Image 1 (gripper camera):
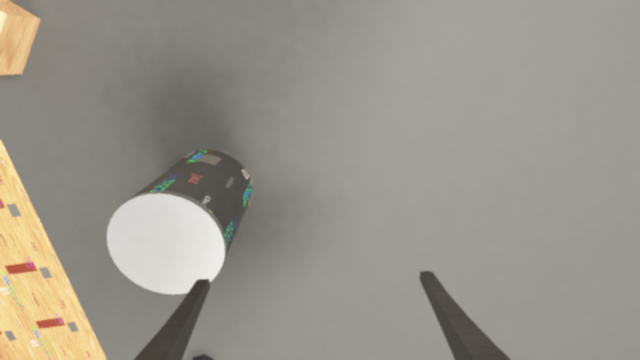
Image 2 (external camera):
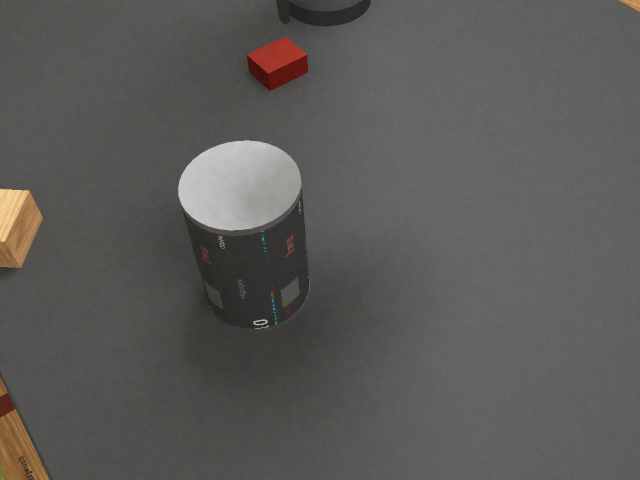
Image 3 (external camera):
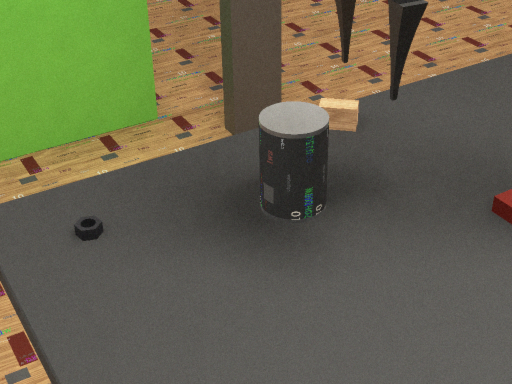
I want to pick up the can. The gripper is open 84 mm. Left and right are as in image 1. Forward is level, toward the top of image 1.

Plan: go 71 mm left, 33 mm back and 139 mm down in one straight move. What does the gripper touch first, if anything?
The can
